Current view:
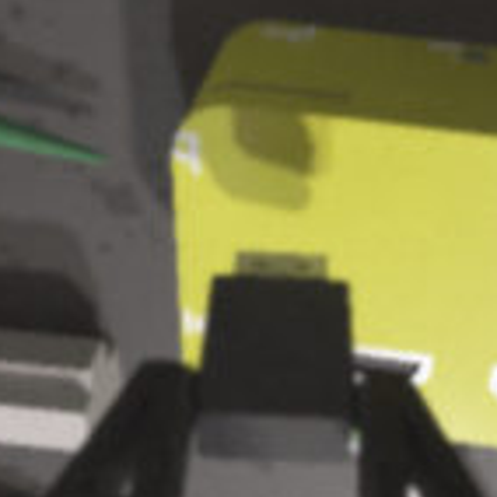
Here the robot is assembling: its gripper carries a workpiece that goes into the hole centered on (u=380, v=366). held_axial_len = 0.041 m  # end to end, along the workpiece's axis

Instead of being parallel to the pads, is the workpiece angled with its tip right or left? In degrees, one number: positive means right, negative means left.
0
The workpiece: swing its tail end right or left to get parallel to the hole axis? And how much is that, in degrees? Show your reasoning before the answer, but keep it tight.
Tip at (281, 264)
30 mm back along its center line: (276, 384)
If it were straight, that would be at (243, 392)
The difference has a component of 31.7 px right
At about 7.78 px/mm, that's 31.7 / 7.78 = 4.1 mm
Its tail end leans asin(4.1 / 30) = 8° that way, so its tip points left
Final answer: left, 8°
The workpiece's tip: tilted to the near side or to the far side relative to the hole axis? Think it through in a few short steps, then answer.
Tip at (281, 264)
30 mm back along its center line: (276, 384)
If it were straight, that would be at (243, 392)
The difference has a component of 13.1 px to the near side
At about 5.87 px/mm, that's 13.1 / 5.87 = 2.2 mm
Its tail end leans asin(2.2 / 30) = 4° that way, so its tip points to the far side
Final answer: far side
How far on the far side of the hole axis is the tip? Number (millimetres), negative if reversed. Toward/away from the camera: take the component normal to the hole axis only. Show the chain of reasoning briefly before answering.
Tip at (281, 264), hole at (380, 366)
Gap along the axis ≈ 8.6 mm
Pushed straight in, it lands at (290, 234)
Its miss has a component of 109.7 px to the near side
Scale that way ≈ 5.02 px/mm
Offset = 109.7 / 5.02 = 21.9 mm
Final answer: -21.9
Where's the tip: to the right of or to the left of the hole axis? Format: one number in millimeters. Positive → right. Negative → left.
-19.1
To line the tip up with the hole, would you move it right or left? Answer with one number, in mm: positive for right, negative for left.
19.1
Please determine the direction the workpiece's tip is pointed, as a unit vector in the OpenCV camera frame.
[0.00, -0.68, 0.73]
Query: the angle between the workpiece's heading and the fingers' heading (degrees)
0°
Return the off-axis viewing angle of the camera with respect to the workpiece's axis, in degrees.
30°
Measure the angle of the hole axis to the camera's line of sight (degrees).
39°
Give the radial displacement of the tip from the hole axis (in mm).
29.0 mm
